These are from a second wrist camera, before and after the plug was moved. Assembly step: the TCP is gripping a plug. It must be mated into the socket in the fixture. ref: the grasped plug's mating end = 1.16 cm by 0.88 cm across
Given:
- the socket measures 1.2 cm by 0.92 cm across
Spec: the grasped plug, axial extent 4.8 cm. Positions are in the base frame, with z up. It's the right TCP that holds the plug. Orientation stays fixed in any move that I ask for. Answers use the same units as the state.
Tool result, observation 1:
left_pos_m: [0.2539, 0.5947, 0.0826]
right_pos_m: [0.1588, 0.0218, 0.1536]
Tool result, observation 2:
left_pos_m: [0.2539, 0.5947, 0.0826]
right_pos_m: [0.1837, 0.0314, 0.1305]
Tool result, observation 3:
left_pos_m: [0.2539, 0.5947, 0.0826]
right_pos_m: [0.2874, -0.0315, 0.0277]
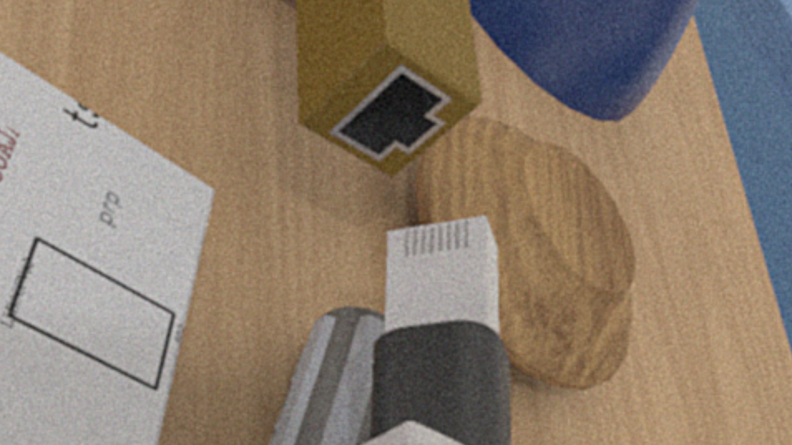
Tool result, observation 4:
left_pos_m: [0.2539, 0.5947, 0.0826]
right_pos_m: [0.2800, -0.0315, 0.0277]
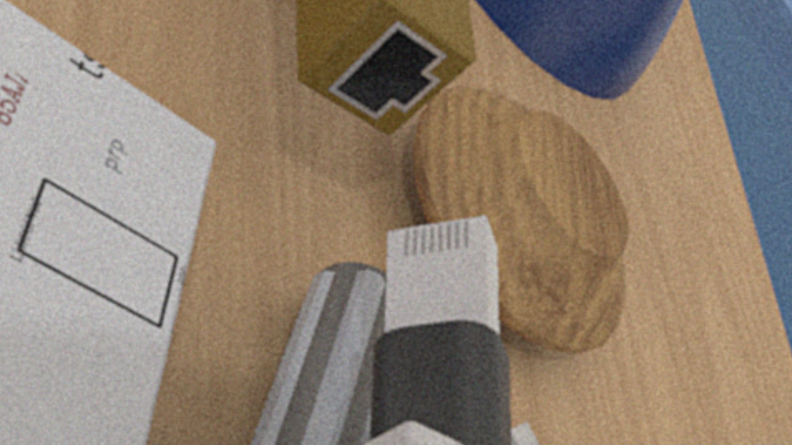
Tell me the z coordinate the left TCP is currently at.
0.0826
